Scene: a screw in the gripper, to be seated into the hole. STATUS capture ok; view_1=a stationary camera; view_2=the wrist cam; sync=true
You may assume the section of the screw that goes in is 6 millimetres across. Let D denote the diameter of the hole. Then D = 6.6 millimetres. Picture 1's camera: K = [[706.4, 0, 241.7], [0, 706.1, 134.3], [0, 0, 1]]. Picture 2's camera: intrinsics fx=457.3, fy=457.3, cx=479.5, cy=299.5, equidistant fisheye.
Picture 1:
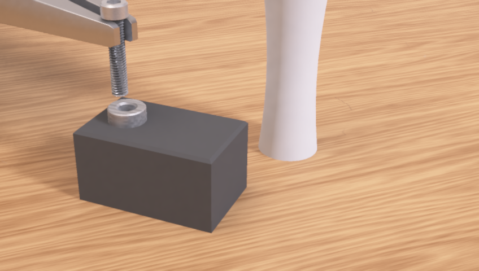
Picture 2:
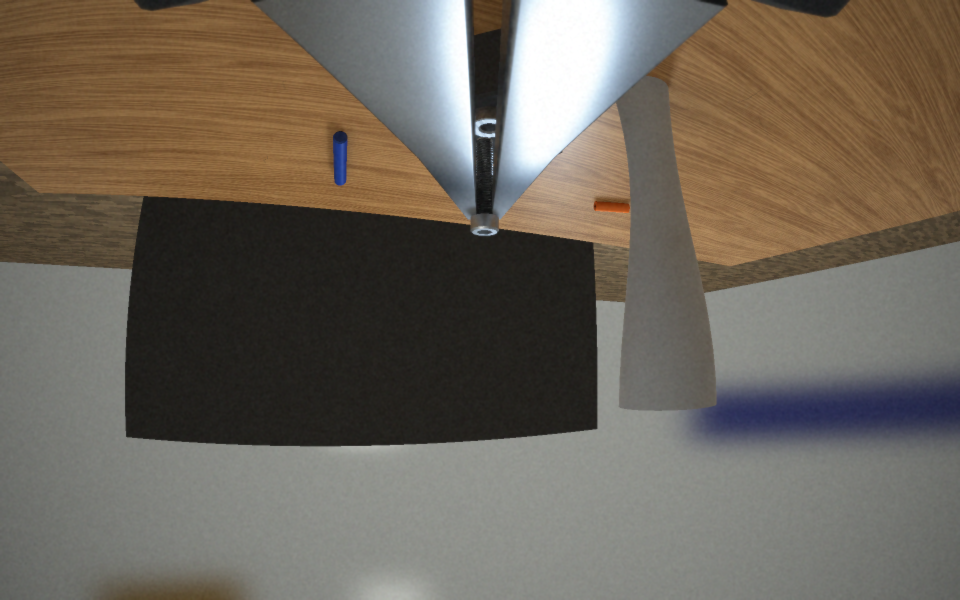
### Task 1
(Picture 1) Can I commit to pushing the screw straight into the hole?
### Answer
Not yet. Move the screw 2 mm to the right. Then slide it straight in.

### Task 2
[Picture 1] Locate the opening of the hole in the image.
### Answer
(126, 106)

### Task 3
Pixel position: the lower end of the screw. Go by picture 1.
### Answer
(120, 93)

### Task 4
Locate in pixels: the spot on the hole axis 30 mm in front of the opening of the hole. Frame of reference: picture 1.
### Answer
(121, 26)

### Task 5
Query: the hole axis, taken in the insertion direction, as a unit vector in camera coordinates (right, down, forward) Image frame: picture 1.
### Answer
[-0.02, 0.88, 0.47]

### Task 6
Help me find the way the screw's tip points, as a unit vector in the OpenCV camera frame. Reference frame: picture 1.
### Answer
[-0.02, 0.88, 0.47]

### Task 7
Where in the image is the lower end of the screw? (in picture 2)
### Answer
(484, 140)

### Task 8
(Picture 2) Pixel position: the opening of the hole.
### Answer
(489, 128)

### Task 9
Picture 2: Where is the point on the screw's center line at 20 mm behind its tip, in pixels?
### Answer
(484, 193)

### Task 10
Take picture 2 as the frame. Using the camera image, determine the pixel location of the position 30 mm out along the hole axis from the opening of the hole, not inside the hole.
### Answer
(490, 207)

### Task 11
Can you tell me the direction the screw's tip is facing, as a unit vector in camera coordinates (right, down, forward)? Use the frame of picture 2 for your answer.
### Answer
[0.00, -0.99, 0.14]

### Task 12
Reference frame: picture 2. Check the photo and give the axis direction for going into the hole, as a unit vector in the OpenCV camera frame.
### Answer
[0.00, -0.99, 0.14]

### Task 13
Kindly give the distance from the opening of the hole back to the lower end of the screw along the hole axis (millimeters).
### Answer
5 mm

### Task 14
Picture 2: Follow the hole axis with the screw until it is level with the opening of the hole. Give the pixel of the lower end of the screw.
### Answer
(484, 127)

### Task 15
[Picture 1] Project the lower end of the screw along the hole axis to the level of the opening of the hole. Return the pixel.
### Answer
(121, 107)

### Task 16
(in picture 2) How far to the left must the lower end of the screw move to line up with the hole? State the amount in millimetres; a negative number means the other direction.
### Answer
-2

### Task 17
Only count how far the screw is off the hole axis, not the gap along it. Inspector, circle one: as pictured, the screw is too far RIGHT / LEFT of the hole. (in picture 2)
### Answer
Left

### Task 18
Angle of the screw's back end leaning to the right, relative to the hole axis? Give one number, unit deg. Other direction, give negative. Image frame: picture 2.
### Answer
0

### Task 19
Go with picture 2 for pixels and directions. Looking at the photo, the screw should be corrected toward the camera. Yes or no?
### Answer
No

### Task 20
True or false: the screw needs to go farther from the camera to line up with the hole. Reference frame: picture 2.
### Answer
True
